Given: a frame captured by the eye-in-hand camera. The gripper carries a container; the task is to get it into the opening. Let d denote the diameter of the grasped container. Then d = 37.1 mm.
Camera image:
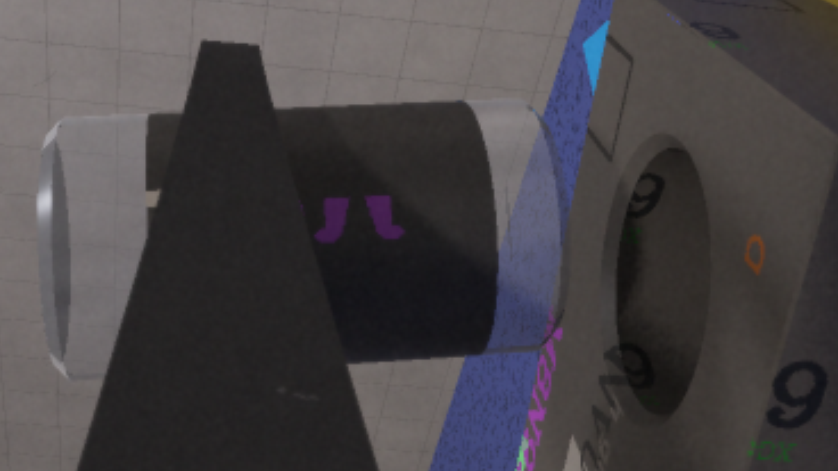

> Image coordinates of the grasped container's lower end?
(535, 223)
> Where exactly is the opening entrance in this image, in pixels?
(648, 278)
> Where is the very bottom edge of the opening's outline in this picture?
(639, 412)
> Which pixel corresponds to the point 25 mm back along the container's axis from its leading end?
(368, 232)
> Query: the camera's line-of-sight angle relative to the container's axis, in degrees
74
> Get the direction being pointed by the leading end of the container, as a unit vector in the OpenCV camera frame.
[0.99, -0.04, 0.10]
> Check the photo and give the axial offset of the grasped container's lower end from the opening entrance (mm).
18.4
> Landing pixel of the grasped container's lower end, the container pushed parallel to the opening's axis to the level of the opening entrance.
(656, 234)
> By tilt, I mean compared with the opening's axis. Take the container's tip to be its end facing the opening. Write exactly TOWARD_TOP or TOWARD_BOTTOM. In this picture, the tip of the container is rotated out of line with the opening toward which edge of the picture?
TOWARD_TOP
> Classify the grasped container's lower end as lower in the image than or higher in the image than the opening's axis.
Higher
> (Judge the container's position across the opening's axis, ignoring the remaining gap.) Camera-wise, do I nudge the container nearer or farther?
farther
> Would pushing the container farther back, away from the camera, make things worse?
No
